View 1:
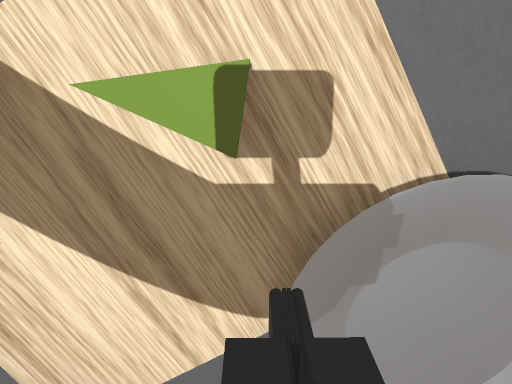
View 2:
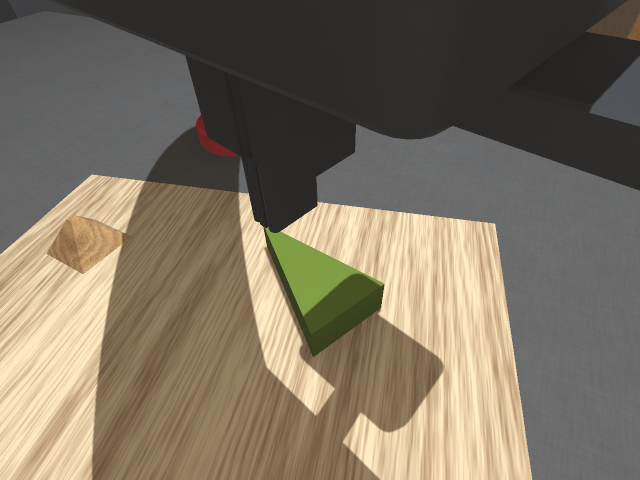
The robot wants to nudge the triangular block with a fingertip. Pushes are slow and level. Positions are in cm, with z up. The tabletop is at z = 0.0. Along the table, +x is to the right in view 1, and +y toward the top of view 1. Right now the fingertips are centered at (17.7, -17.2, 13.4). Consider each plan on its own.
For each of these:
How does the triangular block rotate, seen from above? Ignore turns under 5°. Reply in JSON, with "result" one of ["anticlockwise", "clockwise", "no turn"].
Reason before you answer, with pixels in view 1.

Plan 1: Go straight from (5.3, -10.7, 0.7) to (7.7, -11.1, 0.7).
Center of mass: (189, 100)
Path: (55, 78) to (98, 84)
Looking along the push, its line passes 0.1 cm left of the center of mass.
That leaves almost no lever to turn it.
Answer: {"result": "no turn"}

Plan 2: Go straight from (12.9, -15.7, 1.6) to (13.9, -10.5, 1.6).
Center of mass: (189, 100)
Path: (189, 164) to (200, 73)
Looking along the push, its line passes 0.5 cm right of the center of mass.
Pushing on the right turns it counterclockwise.
Answer: {"result": "anticlockwise"}

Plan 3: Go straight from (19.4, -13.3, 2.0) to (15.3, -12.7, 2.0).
Center of mass: (189, 100)
Path: (298, 125) to (226, 114)
Looking along the push, its line passes 0.4 cm left of the center of mass.
That leaves almost no lever to turn it.
Answer: {"result": "no turn"}
